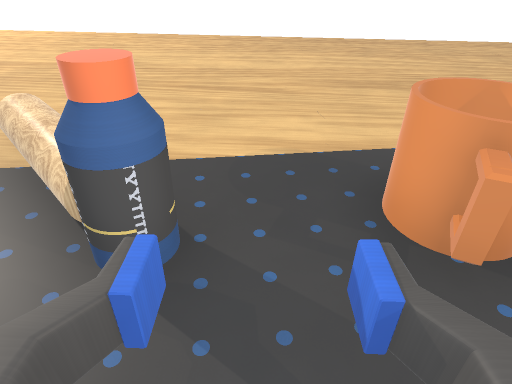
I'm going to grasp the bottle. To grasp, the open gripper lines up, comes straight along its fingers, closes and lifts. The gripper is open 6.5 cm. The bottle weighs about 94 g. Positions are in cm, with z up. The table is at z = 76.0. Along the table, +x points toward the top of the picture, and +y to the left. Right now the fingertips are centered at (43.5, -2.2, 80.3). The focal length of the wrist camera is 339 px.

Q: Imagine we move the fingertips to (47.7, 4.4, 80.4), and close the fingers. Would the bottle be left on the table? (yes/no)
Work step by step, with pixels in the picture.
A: Open fingertips: (36, 191) and (181, 194)
Their height above the table: 4.4 cm
Way in: clear.
The fingers overlap it by 0.8 cm from their tips.
They meet a corner or a slope.
That's too steep for friction to hold.
Answer: yes

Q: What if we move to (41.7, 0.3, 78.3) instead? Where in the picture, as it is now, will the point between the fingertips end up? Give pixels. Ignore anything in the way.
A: (180, 345)

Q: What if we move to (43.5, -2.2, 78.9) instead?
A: (256, 292)
